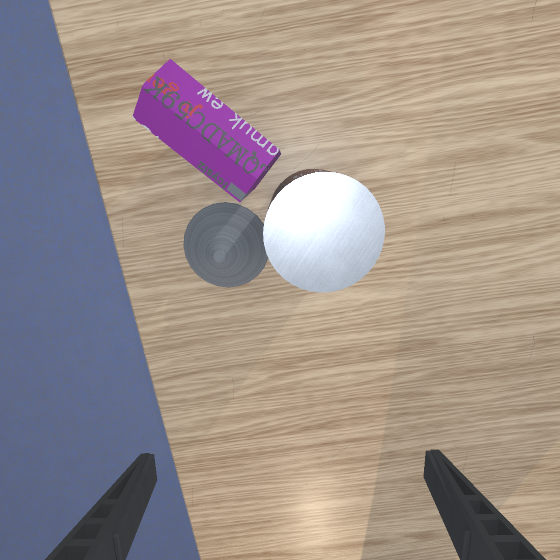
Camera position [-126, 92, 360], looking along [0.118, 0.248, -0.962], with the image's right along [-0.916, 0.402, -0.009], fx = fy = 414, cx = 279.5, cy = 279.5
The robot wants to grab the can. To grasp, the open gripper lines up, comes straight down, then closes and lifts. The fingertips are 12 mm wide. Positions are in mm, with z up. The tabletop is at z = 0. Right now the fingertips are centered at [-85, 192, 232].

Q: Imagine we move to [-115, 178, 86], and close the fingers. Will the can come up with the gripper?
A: No

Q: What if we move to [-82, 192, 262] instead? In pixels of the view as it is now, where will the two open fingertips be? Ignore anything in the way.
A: [118, 539] and [447, 536]

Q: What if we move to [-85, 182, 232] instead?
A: [142, 445] and [415, 442]
